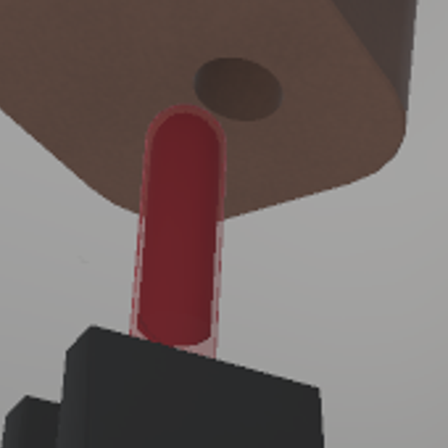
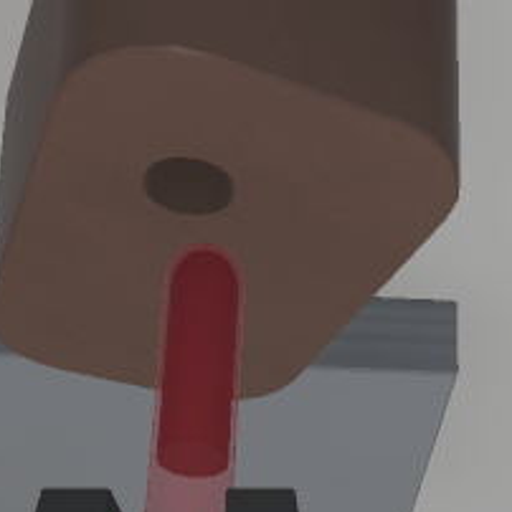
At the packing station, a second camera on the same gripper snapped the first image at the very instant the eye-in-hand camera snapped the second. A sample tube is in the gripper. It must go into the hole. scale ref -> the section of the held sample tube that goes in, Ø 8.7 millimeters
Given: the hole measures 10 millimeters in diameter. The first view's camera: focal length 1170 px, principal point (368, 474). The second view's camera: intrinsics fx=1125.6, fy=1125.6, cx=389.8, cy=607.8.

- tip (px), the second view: (207, 251)
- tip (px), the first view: (188, 113)
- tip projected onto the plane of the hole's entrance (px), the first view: (194, 78)

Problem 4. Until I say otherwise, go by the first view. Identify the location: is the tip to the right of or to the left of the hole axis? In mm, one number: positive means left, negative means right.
4.9

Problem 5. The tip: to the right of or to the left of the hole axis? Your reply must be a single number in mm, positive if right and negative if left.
-4.9
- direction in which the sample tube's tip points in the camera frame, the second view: [0.00, -0.93, 0.36]
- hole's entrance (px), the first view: (238, 90)
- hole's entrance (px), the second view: (189, 187)
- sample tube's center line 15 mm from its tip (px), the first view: (180, 232)
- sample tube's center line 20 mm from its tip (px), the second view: (196, 407)
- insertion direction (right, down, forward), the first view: [0.08, -0.91, 0.41]
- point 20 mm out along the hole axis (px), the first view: (213, 239)
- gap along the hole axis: 4.9 mm
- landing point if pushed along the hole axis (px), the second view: (209, 213)
